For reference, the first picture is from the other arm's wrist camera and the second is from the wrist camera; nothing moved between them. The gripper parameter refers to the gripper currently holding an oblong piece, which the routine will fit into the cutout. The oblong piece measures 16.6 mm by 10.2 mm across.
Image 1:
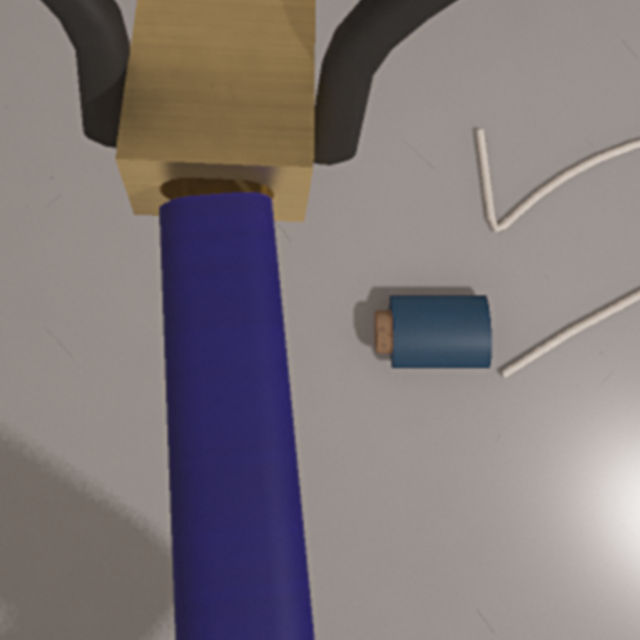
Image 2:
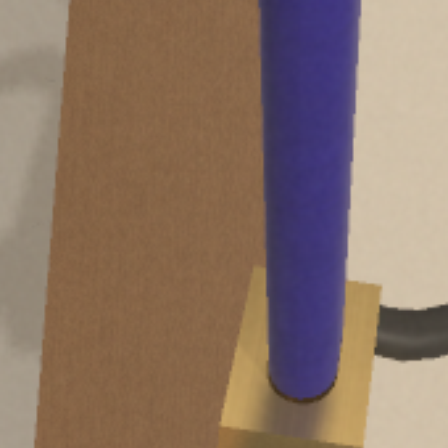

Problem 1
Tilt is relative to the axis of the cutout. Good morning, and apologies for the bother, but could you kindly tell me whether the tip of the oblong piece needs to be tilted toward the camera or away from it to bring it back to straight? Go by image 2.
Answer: Toward

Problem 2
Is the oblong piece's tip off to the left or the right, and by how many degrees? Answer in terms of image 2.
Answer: The right, 3.4°

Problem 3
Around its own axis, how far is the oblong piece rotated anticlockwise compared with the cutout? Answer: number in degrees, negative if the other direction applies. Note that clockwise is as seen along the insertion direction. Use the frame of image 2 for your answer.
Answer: 0.1

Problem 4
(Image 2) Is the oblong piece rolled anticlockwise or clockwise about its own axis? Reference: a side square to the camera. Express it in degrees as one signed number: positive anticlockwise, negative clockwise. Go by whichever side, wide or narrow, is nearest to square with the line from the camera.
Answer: -7.7
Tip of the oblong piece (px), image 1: (215, 206)
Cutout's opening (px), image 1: (216, 193)
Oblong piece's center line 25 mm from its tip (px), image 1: (227, 383)
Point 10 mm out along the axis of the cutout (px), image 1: (212, 258)
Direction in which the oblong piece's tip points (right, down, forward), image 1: [-0.09, -0.91, 0.40]
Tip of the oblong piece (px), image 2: (306, 343)
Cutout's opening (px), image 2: (305, 351)
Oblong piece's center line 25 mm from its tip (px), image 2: (308, 254)
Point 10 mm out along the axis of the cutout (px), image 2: (311, 310)
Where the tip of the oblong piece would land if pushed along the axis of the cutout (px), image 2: (305, 351)
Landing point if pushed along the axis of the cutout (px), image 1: (216, 193)
